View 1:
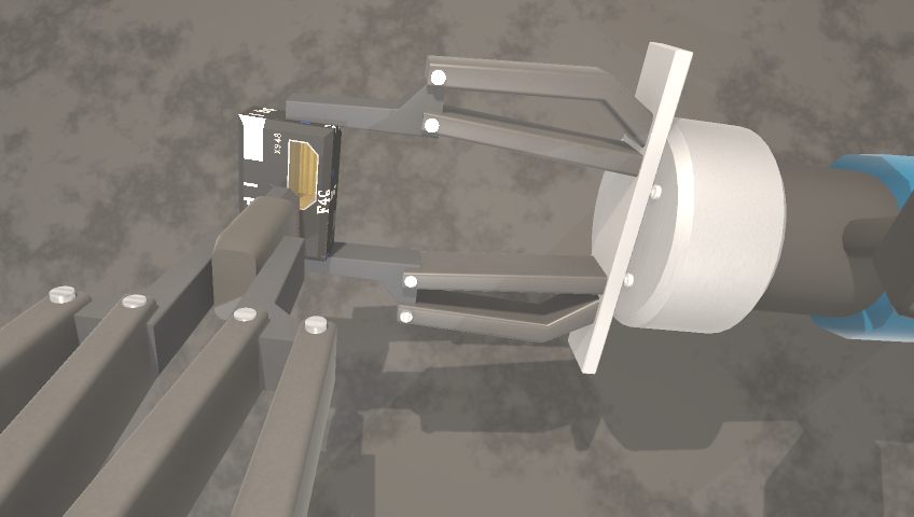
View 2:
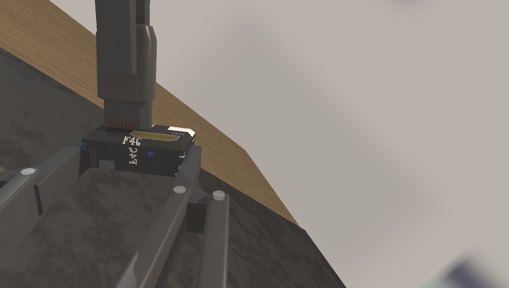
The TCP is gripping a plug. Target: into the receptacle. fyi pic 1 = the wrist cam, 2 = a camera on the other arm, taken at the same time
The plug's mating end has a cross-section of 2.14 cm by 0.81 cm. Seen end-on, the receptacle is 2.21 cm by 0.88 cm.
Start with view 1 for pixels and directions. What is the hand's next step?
Shift the plug 6 mm to the right and 14 mm toward the top of the picture. Then slide it straight in.
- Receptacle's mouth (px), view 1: (302, 176)
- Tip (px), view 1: (287, 218)
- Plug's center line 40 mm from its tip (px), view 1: (245, 272)
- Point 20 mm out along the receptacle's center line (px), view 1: (285, 197)
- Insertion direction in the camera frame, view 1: [0.02, -0.42, 0.91]
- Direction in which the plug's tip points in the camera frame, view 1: [0.02, -0.43, 0.90]
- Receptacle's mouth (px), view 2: (154, 136)
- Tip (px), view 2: (127, 126)
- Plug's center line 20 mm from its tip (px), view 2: (127, 86)
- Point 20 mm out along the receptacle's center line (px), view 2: (155, 95)
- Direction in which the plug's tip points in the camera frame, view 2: [-0.12, 0.94, 0.32]
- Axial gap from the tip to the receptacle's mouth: 2 mm
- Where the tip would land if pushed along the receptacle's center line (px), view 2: (127, 130)
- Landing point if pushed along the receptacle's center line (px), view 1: (288, 216)
